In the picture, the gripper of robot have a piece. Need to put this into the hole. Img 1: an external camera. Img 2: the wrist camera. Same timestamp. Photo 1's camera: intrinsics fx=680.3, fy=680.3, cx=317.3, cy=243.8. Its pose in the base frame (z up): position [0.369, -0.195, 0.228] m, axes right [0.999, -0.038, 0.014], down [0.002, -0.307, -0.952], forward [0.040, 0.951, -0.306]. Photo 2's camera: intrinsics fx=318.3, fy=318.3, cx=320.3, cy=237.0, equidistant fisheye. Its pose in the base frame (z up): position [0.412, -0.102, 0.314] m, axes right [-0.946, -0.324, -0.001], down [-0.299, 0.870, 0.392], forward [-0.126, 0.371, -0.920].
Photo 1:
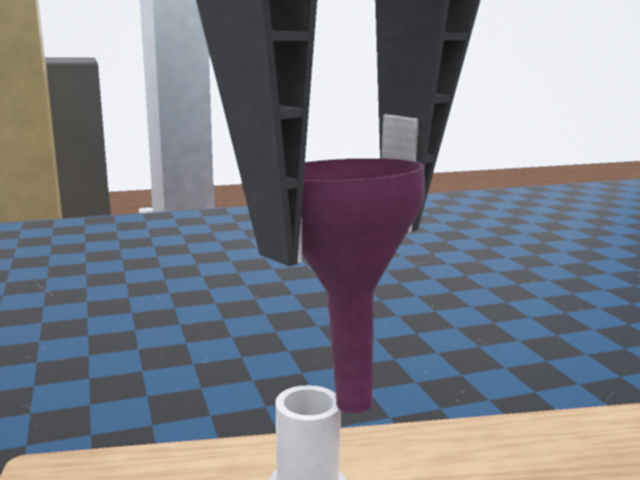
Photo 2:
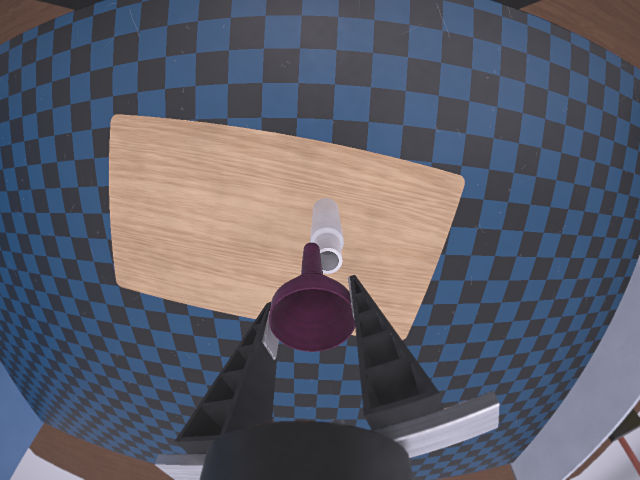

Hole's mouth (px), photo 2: [327, 261]
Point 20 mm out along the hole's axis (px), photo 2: [328, 275]

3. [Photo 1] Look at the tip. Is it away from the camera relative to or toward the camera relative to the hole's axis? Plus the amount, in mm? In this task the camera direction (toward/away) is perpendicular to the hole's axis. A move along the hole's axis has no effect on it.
Toward, 5.2 mm

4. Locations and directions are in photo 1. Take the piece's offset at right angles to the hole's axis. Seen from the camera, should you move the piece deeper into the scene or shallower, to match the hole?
Deeper

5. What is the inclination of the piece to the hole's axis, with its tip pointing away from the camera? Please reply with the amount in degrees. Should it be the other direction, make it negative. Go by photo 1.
-3
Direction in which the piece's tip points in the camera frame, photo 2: [-0.03, -0.46, 0.89]
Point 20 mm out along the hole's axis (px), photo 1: [308, 344]
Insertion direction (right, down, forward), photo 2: [0.00, -0.39, 0.92]
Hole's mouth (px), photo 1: [308, 402]

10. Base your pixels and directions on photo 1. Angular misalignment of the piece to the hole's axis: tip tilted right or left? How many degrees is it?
Right, 4°

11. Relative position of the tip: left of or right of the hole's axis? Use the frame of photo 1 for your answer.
Right
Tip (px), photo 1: [354, 404]
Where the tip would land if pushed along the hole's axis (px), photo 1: [354, 412]
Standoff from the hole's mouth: 2.8 mm
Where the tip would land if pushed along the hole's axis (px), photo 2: [311, 247]
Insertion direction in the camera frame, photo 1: [-0.01, 0.95, 0.31]
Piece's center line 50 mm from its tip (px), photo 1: [348, 247]
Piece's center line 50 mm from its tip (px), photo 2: [312, 294]
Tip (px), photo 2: [311, 249]
